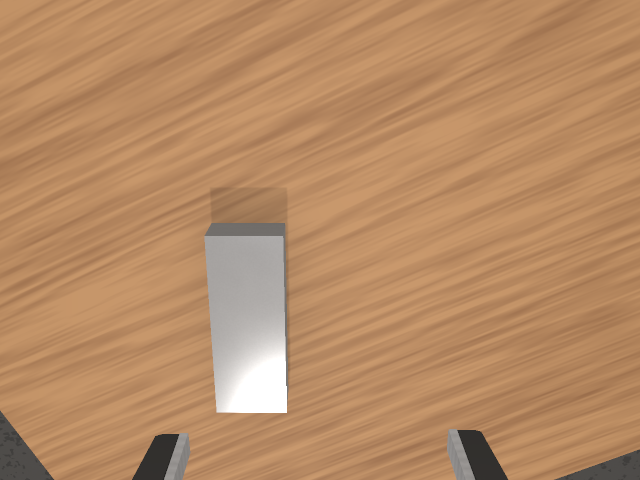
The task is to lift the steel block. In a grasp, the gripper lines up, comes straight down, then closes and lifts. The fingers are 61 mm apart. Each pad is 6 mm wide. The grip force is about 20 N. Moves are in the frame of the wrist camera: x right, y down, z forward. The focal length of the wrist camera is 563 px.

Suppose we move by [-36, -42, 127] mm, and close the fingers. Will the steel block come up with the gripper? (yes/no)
yes
